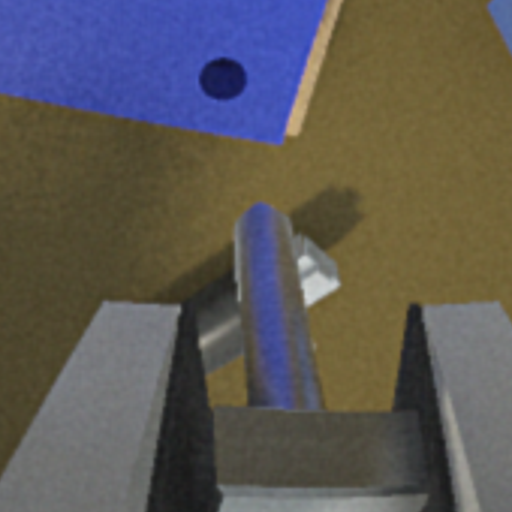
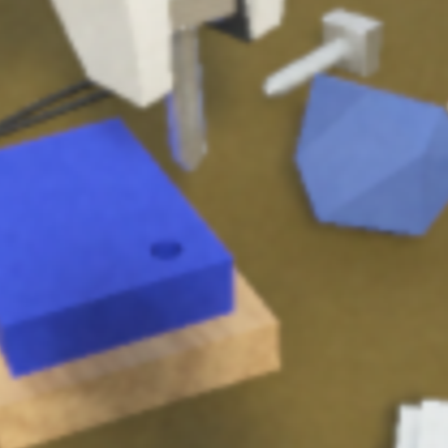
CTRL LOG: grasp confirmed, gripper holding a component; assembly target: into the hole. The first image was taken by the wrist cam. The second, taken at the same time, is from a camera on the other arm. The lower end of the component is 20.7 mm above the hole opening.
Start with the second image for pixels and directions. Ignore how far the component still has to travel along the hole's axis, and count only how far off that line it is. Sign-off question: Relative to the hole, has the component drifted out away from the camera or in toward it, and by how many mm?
In toward the camera, 3 mm

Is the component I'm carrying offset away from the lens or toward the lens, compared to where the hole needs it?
It's offset toward the lens.

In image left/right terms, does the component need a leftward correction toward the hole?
Yes

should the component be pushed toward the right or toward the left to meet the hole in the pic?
toward the left

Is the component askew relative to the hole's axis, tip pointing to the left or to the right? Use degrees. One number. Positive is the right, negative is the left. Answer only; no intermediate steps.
1.2
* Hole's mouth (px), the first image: [223, 79]
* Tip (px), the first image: [260, 209]
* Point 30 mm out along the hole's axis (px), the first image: [236, 225]
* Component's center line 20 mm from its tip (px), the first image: [277, 345]
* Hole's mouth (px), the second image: [166, 249]
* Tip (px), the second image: [190, 168]
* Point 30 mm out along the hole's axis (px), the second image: [155, 120]
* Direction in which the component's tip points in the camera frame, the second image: [0.18, 0.83, 0.52]
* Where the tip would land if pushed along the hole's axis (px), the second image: [196, 256]
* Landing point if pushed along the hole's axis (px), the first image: [246, 115]

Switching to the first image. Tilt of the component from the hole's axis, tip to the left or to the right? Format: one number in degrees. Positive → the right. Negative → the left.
0.7

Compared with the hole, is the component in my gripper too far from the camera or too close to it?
It's too far from the camera.

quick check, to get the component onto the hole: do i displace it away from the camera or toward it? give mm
toward the camera, 6 mm
